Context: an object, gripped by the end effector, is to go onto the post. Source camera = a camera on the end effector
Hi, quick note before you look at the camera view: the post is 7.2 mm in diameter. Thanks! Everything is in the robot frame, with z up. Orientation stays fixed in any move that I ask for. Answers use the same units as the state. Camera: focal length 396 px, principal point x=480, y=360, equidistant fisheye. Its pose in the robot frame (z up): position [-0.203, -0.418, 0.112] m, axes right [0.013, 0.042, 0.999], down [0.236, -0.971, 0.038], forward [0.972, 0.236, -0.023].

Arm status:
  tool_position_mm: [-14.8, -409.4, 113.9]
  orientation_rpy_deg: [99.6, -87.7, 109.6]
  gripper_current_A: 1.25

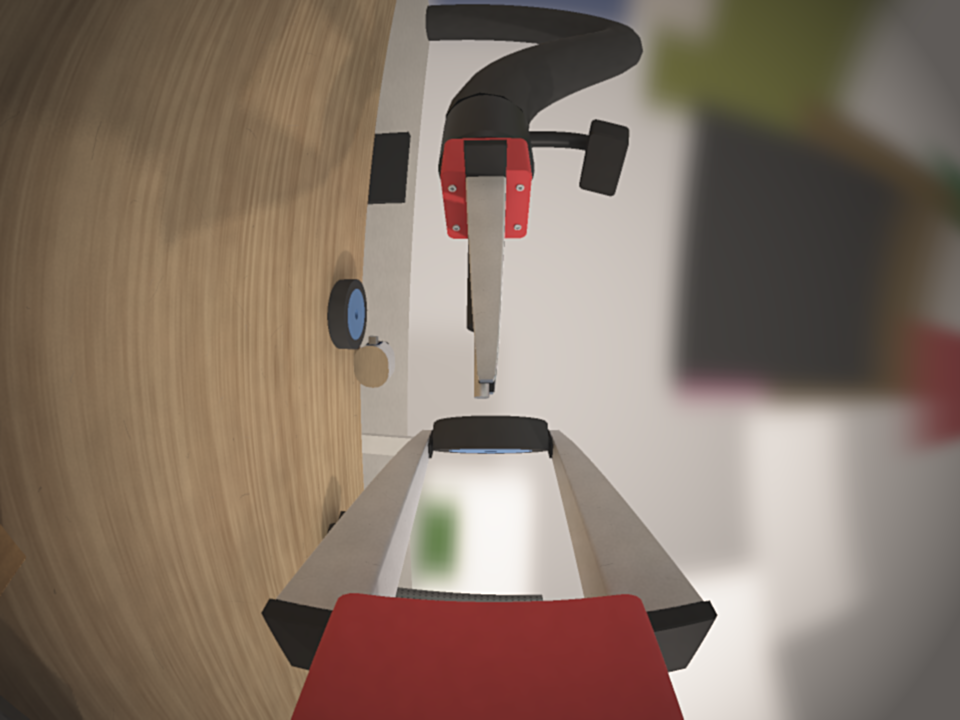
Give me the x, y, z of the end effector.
[-14.8, -409.4, 113.9]
